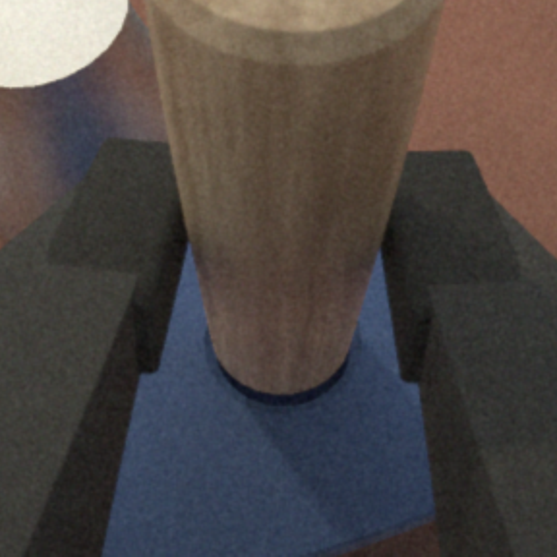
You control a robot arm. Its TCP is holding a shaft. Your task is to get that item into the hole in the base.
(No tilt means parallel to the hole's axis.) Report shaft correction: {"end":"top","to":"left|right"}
{"end":"top","to":"left"}
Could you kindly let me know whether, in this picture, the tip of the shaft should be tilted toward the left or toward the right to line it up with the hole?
The tip should be tilted toward the right.
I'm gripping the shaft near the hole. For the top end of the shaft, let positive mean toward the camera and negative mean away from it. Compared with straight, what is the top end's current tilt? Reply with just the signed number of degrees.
1.8
